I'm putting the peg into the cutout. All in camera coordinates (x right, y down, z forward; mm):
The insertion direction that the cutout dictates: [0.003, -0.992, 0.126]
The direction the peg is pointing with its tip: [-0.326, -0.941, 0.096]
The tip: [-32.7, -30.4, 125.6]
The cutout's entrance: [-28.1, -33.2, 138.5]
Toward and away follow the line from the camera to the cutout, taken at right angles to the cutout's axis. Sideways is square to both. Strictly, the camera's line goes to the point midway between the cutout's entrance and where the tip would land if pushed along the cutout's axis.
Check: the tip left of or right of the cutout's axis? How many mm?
7.3 mm left

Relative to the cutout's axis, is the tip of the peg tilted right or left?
left

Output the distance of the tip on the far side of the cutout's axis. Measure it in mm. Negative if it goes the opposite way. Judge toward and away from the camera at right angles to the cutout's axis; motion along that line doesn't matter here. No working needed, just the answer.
-11.1
